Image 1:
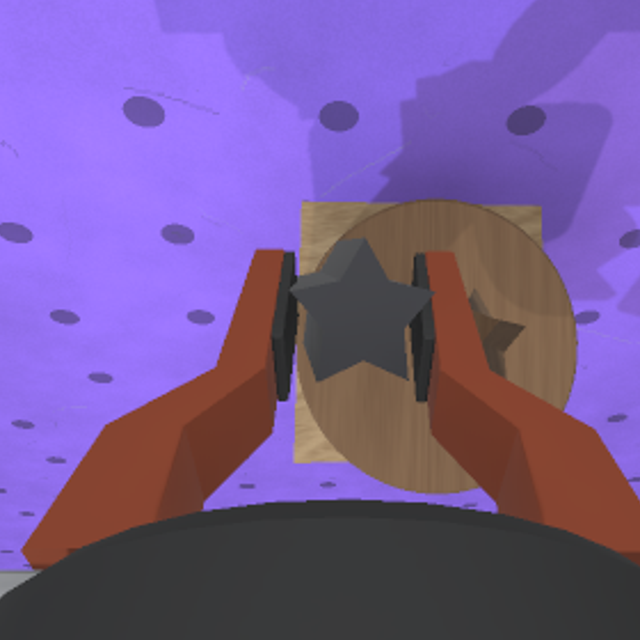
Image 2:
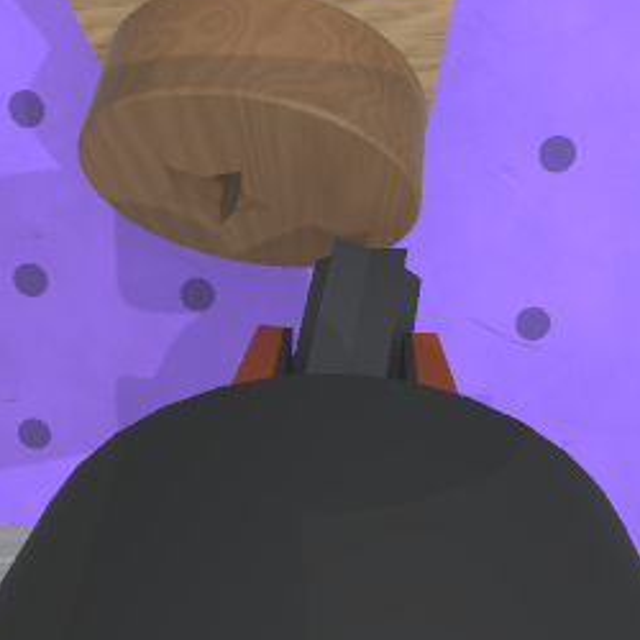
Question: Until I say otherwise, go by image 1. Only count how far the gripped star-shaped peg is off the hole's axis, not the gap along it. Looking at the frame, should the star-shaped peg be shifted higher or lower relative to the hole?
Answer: Lower

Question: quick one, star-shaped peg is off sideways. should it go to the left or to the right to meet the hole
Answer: to the right

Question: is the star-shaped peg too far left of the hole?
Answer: yes

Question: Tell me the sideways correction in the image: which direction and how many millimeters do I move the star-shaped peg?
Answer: Right, 33 mm

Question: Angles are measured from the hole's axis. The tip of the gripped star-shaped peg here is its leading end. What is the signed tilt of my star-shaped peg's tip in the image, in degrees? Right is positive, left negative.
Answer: -5°

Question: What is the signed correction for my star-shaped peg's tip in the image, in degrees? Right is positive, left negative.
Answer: 5°
